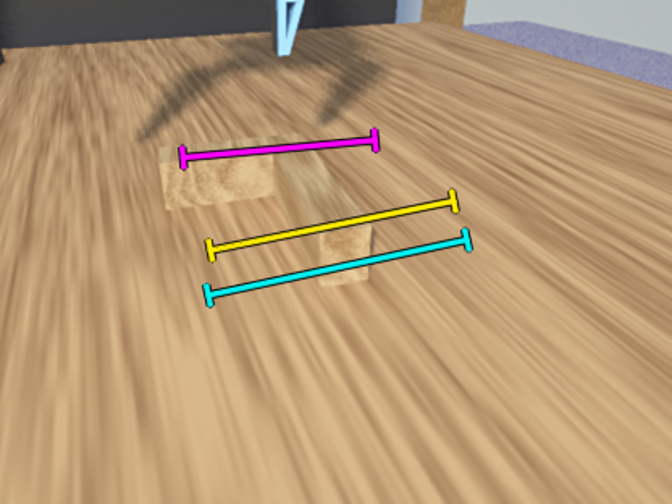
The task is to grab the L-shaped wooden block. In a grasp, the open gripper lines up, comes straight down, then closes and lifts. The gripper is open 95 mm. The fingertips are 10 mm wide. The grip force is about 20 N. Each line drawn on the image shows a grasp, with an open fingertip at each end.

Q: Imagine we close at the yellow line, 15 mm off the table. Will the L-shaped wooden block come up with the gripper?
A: Yes.
